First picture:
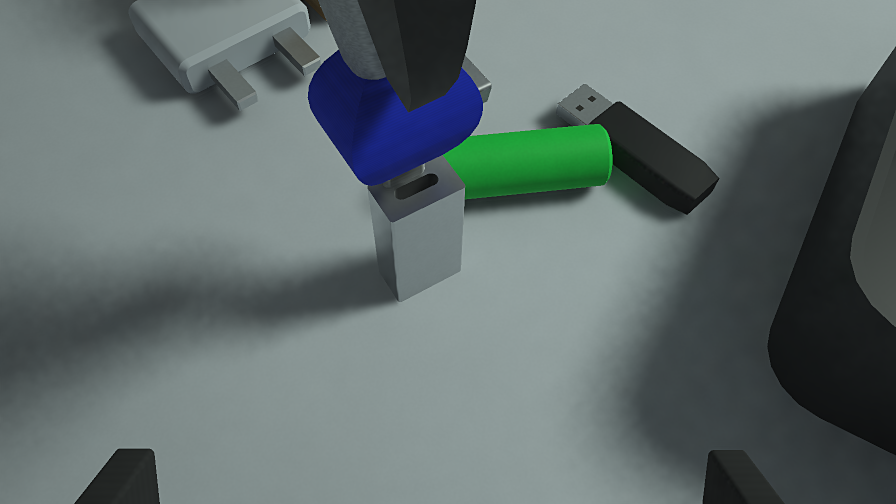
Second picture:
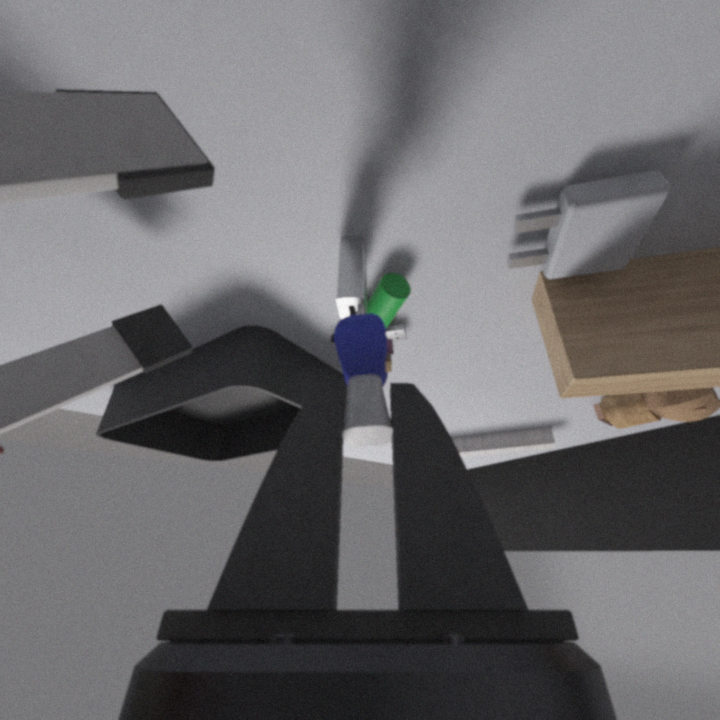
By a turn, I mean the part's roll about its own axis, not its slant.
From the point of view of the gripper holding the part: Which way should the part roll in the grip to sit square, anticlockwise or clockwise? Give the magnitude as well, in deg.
clockwise, 4°
